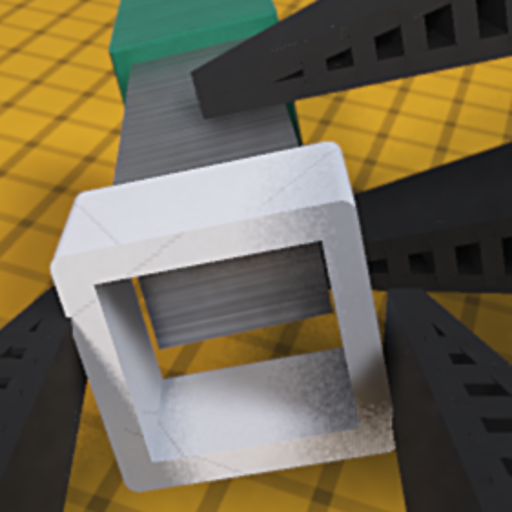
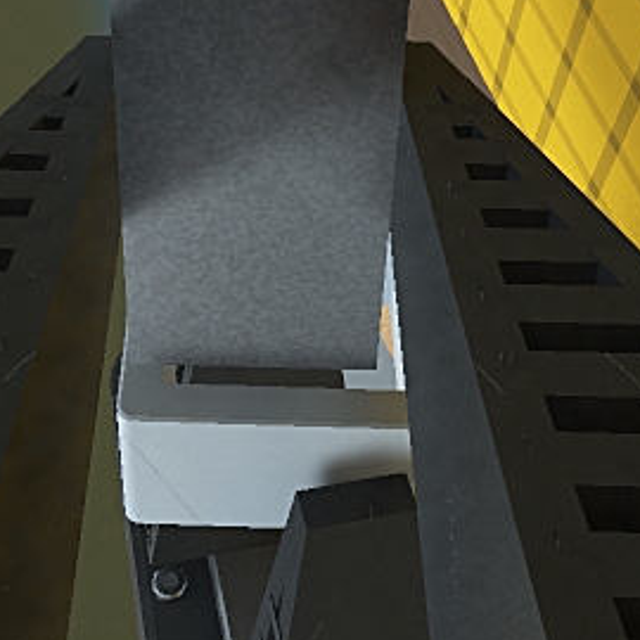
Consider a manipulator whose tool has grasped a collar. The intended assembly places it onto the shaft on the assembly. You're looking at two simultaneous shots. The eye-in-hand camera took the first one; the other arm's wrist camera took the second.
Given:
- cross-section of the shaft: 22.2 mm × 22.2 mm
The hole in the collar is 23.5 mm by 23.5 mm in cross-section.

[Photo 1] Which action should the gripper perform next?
Swing the collar's tail end 3° right, pivoting on its leading end. Shift the collar 3.5 mm toward the camera. Then slide it straight on.
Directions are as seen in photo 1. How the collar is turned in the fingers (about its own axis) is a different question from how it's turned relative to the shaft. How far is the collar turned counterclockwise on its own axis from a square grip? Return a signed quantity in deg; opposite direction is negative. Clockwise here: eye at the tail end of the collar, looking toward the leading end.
13
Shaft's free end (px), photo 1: [226, 254]
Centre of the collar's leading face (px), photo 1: [232, 283]
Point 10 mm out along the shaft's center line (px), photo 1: [230, 295]
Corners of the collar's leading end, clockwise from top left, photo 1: [71, 193], [338, 138], [381, 366], [141, 408]
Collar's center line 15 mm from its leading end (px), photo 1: [231, 352]
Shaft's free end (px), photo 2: [254, 277]
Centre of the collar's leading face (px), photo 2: [289, 286]
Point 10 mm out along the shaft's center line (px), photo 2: [253, 349]
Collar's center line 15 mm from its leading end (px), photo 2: [286, 383]
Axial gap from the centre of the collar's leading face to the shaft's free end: 1.1 mm
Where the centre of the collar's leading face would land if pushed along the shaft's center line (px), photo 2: [290, 278]
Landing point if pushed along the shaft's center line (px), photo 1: [231, 279]
